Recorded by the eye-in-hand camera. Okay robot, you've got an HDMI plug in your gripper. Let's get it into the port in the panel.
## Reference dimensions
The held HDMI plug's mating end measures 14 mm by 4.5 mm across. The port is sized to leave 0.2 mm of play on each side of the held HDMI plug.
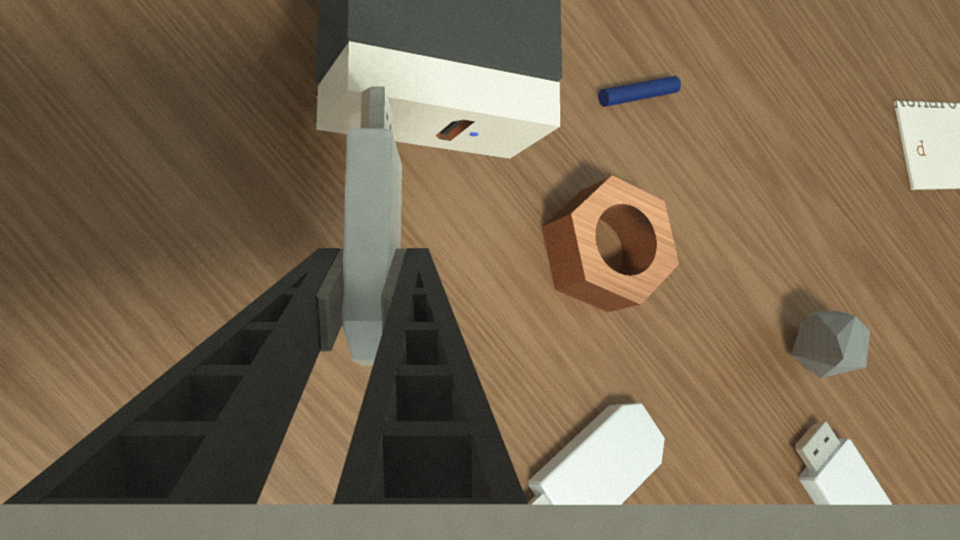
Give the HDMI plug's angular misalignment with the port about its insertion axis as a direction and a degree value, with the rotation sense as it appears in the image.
anticlockwise 25 deg
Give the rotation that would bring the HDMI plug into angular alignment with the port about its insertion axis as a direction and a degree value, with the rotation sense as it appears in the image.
clockwise 25 deg
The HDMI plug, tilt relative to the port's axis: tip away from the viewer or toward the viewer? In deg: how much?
0°
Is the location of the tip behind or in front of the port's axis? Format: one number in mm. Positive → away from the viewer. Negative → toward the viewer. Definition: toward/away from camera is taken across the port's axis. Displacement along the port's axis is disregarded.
-33
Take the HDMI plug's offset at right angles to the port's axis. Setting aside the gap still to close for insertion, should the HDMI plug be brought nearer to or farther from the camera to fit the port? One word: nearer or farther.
farther
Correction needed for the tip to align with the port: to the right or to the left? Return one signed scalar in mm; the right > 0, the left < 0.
+16
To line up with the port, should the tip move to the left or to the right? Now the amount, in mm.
Right, 16 mm
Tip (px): [377, 100]
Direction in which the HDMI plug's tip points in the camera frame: [0.00, -0.98, 0.19]
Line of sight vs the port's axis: 70°
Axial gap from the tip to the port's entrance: 7 mm
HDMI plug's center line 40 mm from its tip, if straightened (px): [372, 312]
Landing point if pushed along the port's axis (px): [378, 66]
